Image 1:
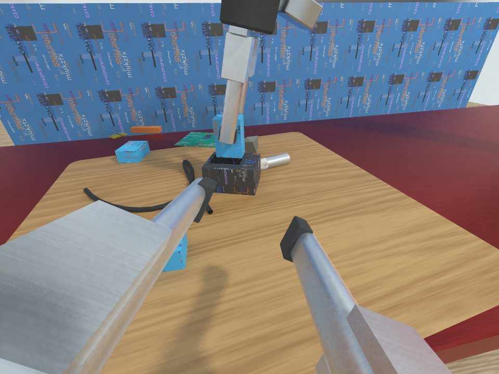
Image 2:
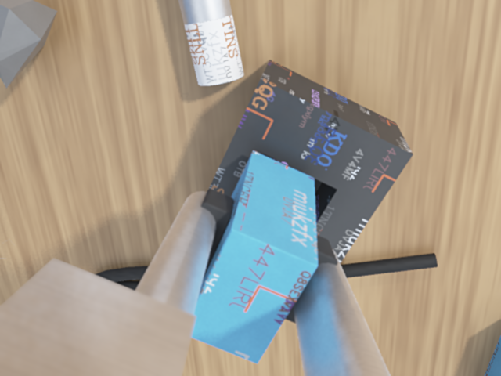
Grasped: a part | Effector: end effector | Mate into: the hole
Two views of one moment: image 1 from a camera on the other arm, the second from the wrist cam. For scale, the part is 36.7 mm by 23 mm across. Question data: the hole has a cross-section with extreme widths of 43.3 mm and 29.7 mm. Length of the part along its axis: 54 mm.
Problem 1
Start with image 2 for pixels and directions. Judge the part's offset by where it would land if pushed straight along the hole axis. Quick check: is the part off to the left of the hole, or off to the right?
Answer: It's off to the left.

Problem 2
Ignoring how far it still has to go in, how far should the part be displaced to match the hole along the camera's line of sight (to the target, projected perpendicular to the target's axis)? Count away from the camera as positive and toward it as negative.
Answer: +6.8 mm

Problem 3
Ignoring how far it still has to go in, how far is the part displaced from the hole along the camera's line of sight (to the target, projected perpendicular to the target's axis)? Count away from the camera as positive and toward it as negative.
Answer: -6.8 mm

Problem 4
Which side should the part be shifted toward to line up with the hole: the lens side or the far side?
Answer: the far side
